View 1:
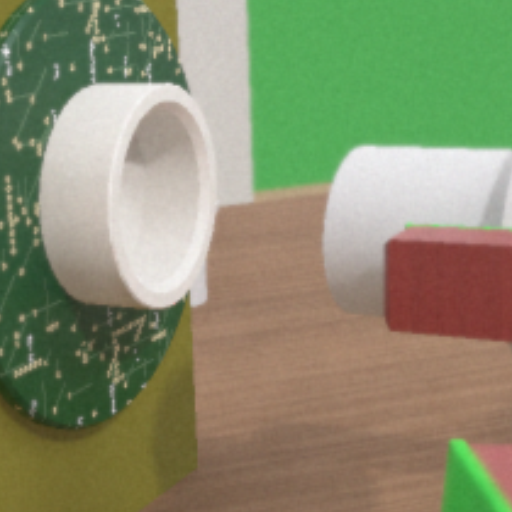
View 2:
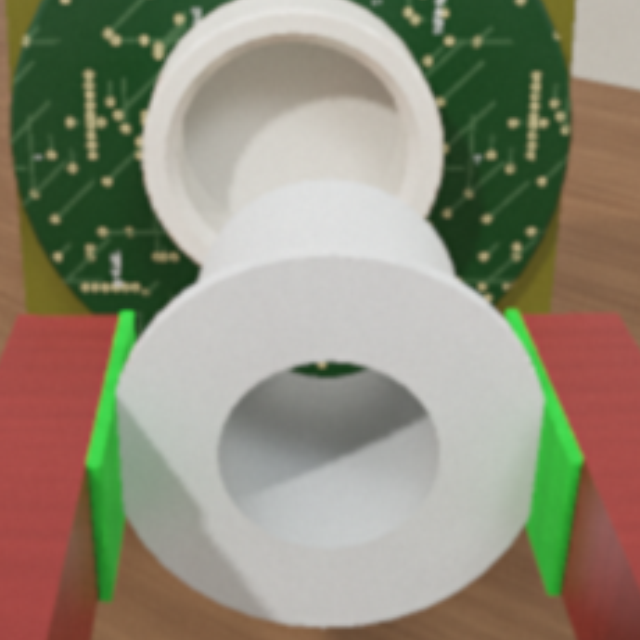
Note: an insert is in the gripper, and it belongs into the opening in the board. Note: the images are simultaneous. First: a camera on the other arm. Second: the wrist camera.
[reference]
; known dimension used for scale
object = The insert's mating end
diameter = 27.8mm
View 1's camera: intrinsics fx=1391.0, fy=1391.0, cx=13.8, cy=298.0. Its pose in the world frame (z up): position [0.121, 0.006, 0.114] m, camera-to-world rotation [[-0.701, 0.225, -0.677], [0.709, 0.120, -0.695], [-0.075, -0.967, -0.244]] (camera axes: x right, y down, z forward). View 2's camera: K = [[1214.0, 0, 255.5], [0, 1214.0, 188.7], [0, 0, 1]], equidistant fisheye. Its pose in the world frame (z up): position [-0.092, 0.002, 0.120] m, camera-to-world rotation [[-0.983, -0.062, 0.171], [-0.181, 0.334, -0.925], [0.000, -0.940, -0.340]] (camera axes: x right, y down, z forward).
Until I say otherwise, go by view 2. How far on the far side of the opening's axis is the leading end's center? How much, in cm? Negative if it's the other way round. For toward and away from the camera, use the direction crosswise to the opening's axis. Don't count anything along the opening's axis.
0.5

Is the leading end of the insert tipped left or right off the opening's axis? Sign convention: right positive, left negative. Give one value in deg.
3

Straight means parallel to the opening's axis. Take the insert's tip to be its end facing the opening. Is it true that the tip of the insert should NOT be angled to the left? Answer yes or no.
no
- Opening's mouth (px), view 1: [167, 197]
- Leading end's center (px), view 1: [359, 230]
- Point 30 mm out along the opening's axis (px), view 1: [328, 204]
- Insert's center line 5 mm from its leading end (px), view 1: [388, 232]
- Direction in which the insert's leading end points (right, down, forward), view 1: [-0.80, -0.09, 0.60]
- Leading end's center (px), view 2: [327, 301]
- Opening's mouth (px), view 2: [293, 158]
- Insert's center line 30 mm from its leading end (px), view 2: [328, 450]
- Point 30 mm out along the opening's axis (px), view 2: [301, 245]
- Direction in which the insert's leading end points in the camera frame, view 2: [0.05, -0.34, 0.94]
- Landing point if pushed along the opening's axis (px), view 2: [313, 192]
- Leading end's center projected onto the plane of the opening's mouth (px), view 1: [175, 221]

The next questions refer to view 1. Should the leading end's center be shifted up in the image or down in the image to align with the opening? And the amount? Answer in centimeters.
Up, 0.4 cm
